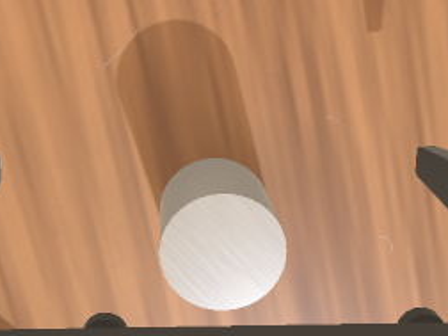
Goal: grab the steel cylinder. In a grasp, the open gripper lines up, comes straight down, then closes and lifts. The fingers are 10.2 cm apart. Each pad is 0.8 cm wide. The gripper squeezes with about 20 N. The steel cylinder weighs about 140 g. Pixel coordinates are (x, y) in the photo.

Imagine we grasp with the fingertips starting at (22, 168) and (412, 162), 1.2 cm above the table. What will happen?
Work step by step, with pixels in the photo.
Way in: clear.
The fingers overlap it by 1.3 cm from their tips.
They only catch its edge, so the first finger pushes it aside.
Answer: A finger catches its edge, and pushes it aside.
